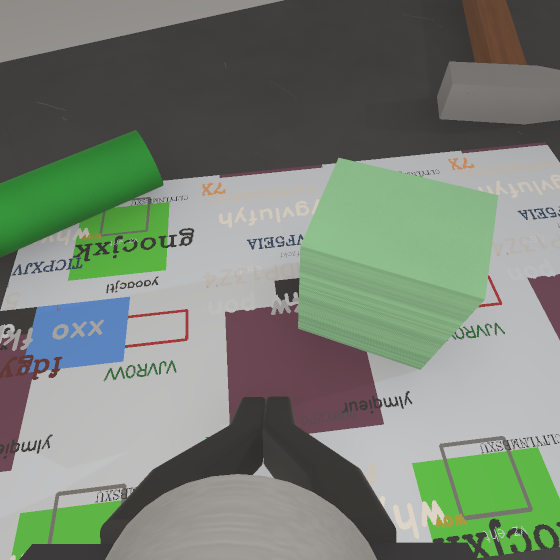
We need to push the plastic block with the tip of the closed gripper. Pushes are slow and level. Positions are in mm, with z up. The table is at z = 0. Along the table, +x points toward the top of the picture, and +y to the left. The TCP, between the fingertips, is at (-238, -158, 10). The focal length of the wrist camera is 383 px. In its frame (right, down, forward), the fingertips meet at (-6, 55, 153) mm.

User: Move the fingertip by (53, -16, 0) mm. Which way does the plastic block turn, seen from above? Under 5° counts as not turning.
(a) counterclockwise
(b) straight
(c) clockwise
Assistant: c
